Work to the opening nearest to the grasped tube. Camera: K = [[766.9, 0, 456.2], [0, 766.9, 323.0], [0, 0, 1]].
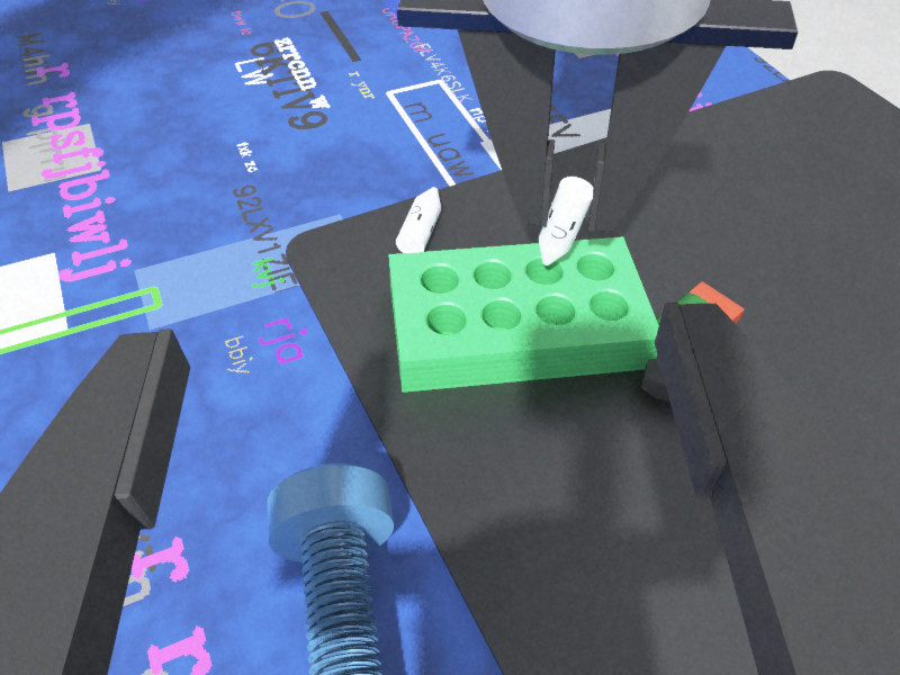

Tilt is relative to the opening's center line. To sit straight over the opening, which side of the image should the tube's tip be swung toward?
Right
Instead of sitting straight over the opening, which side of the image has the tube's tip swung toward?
Left
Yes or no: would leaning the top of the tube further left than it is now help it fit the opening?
yes
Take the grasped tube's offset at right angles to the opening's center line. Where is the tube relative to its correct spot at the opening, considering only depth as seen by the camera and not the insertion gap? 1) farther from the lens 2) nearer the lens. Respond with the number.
2
